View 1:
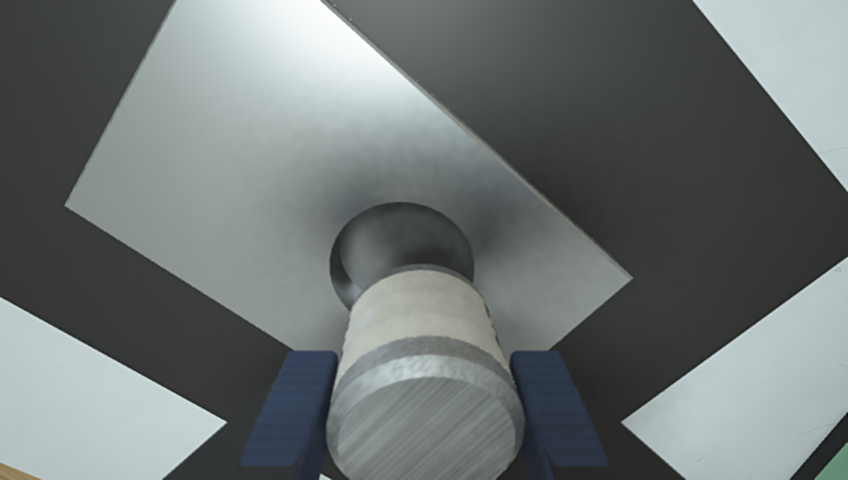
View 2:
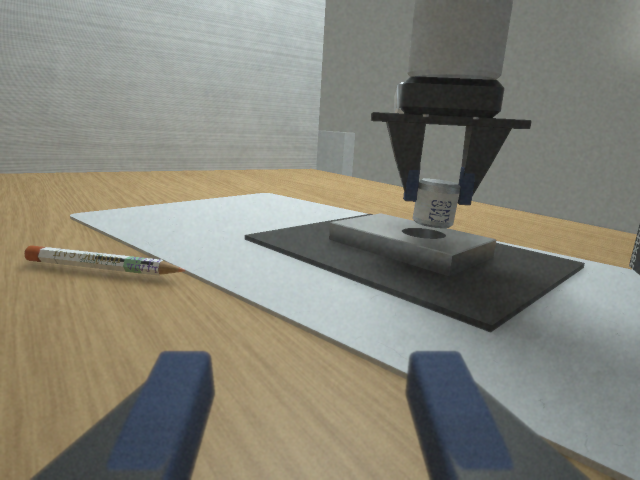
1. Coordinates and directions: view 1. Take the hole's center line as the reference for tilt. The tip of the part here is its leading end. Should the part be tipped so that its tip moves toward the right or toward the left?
Its tip should move toward the right.
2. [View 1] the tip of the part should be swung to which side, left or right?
right
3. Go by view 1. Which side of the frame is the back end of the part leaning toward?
Right
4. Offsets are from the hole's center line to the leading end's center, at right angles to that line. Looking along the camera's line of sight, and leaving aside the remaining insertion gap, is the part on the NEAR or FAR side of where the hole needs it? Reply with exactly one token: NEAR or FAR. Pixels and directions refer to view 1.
FAR
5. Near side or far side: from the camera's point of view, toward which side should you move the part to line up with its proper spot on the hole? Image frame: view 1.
Near side
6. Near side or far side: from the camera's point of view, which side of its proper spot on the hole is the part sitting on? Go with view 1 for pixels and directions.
Far side
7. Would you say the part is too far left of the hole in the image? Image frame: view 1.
No
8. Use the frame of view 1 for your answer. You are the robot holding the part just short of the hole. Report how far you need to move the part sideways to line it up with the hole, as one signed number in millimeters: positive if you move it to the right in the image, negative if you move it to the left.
-4.6 mm
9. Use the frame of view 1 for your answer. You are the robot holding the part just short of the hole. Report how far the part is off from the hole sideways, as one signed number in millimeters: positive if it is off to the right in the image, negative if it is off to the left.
+4.6 mm
